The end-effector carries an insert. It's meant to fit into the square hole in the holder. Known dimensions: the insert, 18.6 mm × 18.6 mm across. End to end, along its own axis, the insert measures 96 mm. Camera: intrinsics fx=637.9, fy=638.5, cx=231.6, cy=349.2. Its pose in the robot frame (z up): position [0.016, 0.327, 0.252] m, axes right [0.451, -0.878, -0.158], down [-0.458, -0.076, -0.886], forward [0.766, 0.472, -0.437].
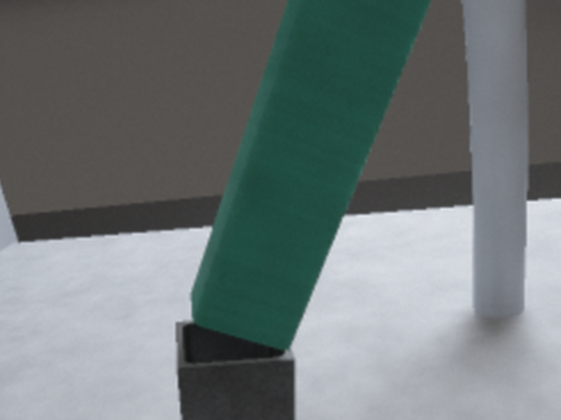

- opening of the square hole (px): (231, 339)
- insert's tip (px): (238, 319)
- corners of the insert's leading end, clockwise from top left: (190, 290), (276, 316), (291, 352), (192, 323)
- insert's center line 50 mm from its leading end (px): (340, 42)
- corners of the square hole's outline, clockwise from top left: (181, 323), (272, 317), (287, 356), (183, 364)
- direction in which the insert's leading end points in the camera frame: [-0.32, 0.88, 0.35]
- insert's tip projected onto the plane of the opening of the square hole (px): (239, 343)
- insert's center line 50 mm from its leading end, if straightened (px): (226, 22)
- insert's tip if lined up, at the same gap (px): (230, 315)
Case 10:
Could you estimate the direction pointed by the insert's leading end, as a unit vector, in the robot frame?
[-0.28, 0.38, -0.88]
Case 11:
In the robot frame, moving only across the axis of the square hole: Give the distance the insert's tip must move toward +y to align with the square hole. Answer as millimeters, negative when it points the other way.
2.3
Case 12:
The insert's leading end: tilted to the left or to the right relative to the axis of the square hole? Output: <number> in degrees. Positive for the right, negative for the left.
-21
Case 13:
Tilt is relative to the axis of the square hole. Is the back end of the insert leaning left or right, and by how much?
Right, 21°
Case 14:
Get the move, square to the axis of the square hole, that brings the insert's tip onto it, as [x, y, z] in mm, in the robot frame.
[1.2, 2.3, 0.2]
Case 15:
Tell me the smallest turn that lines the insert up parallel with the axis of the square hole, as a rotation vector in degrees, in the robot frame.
[-17, -13, 0]
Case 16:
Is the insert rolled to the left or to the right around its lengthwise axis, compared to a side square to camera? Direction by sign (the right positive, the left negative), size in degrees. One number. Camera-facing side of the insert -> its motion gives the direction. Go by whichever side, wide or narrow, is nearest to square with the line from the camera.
12
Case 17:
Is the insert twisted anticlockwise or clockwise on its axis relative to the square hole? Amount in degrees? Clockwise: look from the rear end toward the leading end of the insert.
clockwise, 1°
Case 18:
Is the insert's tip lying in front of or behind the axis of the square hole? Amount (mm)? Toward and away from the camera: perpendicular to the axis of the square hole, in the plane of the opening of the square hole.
in front, 2.1 mm
